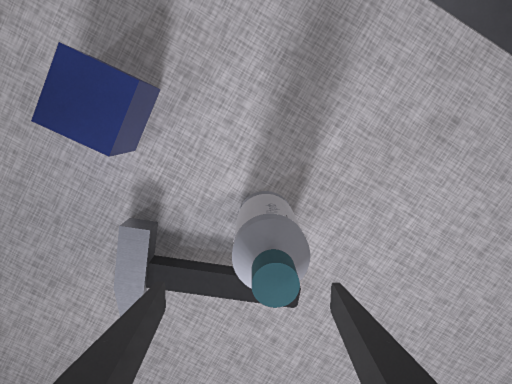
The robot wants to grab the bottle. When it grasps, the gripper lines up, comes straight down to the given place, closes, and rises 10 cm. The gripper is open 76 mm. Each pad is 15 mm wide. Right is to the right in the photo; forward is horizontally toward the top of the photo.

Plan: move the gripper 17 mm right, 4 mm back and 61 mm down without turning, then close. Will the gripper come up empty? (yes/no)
no
